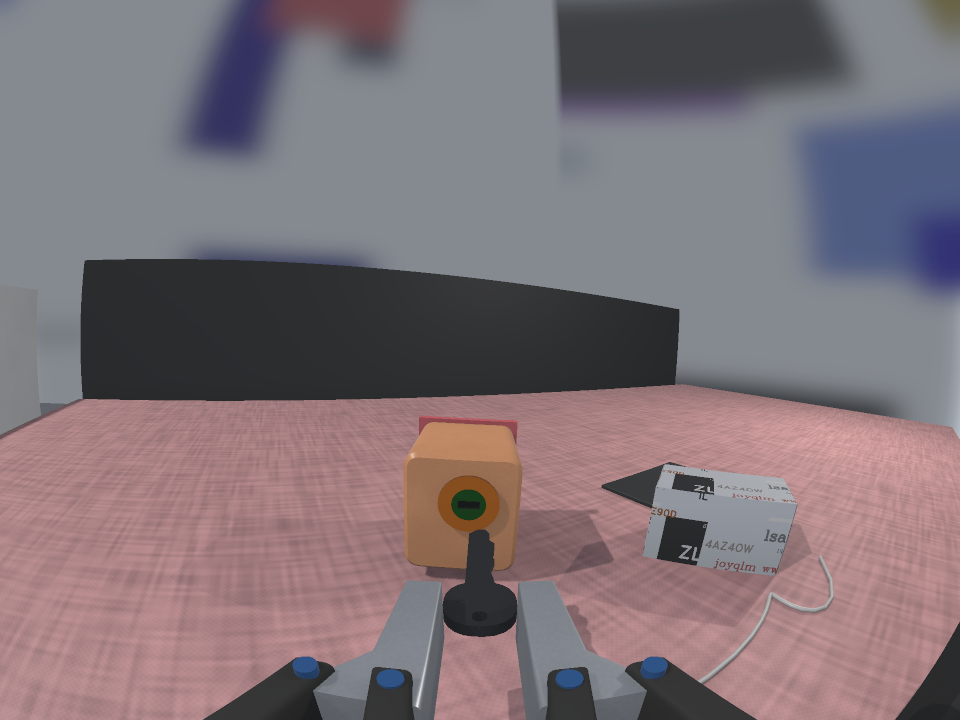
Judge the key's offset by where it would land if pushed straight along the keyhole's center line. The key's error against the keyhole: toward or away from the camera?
Toward
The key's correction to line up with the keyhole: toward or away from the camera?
Away
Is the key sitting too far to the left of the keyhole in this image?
No
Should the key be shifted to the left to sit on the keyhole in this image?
Yes
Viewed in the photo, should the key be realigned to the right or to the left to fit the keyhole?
Left
